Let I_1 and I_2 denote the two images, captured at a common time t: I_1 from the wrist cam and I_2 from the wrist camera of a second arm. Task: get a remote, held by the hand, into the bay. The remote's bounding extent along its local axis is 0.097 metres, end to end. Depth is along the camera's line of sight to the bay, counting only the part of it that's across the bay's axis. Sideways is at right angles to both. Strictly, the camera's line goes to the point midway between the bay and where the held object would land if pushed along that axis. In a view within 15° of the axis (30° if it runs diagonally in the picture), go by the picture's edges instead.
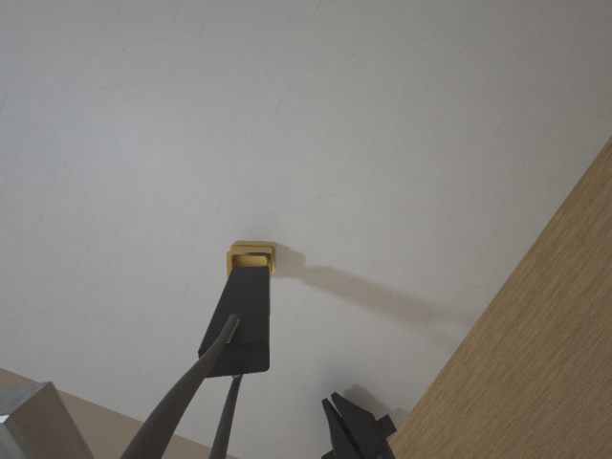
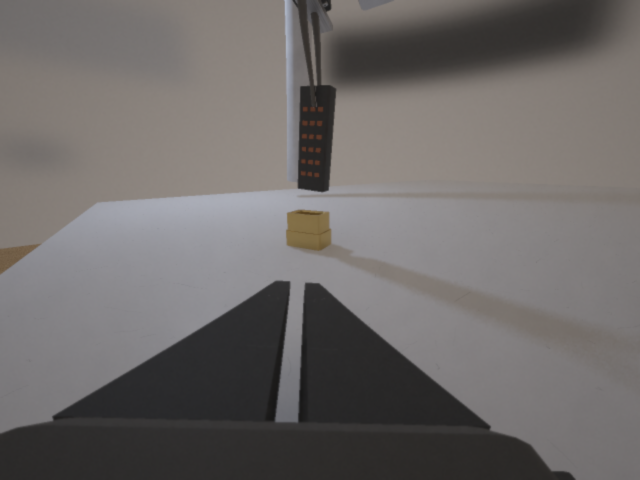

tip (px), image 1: (251, 275)
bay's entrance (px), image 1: (248, 265)
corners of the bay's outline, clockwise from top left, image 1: (231, 256), (266, 256), (266, 275), (231, 274)
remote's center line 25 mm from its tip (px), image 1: (248, 289)
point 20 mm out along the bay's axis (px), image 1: (244, 273)
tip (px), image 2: (313, 189)
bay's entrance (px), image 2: (308, 212)
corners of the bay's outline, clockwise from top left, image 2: (291, 212), (300, 210), (325, 212), (317, 215)
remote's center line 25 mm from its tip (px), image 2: (314, 165)
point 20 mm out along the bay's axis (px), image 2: (307, 194)
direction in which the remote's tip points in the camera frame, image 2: [-0.06, 0.93, 0.37]
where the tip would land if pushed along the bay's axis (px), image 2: (313, 212)
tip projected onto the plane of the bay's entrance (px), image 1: (256, 265)
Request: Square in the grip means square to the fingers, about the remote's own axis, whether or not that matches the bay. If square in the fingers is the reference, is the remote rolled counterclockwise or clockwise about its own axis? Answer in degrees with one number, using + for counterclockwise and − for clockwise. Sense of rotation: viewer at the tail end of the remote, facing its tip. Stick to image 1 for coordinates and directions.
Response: -11
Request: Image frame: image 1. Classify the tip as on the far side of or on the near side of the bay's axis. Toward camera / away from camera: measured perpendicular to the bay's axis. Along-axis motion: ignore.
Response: near side
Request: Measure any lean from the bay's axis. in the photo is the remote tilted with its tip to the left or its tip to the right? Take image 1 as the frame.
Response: left
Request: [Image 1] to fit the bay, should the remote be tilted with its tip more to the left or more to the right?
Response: right
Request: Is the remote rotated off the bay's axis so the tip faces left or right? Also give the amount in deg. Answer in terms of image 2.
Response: 4° left
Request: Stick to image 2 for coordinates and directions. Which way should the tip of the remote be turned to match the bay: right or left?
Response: Right
